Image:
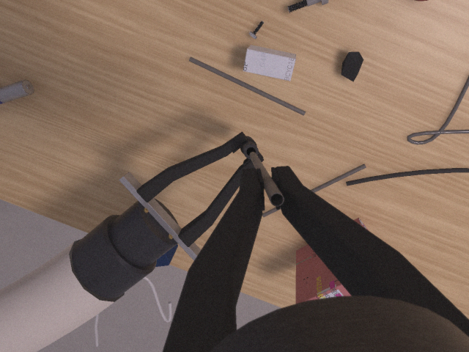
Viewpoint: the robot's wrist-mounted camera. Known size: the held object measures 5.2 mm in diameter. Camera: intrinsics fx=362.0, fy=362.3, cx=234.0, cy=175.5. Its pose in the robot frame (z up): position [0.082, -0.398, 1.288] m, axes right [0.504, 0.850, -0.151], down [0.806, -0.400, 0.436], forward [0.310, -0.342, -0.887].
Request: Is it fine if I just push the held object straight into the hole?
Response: Yes. It's lined up and straight, so guide it straight in.
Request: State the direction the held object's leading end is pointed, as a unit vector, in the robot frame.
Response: [0.16, -0.28, -0.95]
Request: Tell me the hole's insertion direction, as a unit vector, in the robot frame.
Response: [0.16, -0.28, -0.95]
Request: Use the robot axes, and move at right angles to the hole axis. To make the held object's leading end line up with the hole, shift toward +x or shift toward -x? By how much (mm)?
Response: 0.0 mm
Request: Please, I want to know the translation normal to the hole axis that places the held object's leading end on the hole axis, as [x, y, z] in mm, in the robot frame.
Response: [0.0, 0.0, 0.0]
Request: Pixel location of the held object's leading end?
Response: (252, 155)
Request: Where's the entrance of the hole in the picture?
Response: (251, 151)
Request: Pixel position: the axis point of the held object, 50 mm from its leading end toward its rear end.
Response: (258, 164)
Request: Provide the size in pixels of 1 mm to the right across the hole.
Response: 1.2
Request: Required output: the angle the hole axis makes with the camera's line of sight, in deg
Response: 7°
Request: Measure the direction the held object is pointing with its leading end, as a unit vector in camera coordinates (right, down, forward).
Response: [-0.01, -0.17, 0.99]
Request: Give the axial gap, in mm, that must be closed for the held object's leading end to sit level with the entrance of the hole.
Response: Hard to tell when looking along the axis: about 2 to 33 mm. A side view would help.
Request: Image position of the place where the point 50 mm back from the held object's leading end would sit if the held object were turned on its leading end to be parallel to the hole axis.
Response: (258, 164)
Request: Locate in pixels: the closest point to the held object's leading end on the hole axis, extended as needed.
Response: (252, 155)
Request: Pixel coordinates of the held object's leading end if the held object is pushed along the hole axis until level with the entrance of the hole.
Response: (251, 151)
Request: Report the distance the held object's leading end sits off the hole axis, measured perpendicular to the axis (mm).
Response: 0.0 mm
